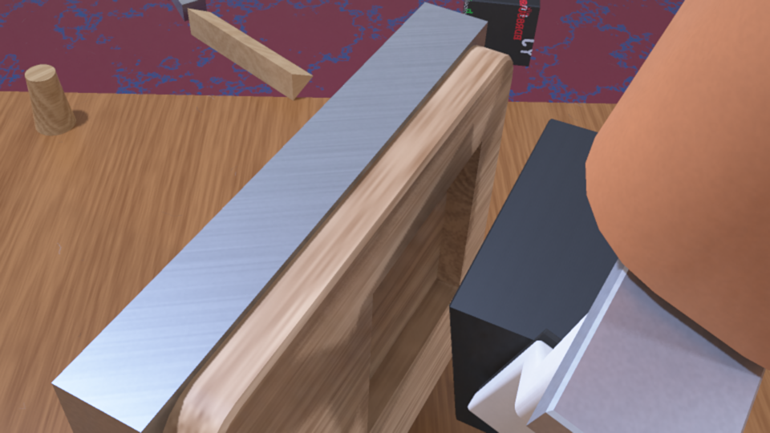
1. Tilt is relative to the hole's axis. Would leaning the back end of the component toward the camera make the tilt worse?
Yes
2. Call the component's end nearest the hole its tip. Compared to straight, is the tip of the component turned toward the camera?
No
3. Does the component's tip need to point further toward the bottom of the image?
No
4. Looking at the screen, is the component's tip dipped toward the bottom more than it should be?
Yes
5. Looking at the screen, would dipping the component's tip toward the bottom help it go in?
No
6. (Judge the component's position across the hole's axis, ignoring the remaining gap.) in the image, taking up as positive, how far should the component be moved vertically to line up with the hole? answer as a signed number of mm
-10 mm
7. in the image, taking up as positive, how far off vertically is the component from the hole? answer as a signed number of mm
+10 mm
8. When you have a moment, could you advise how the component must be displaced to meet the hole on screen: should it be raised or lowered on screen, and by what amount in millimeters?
Lowered, 10 mm
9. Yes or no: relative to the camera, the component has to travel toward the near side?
No
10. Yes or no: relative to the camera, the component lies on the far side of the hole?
No
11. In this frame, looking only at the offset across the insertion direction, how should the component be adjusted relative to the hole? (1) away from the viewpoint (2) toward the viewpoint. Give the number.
1
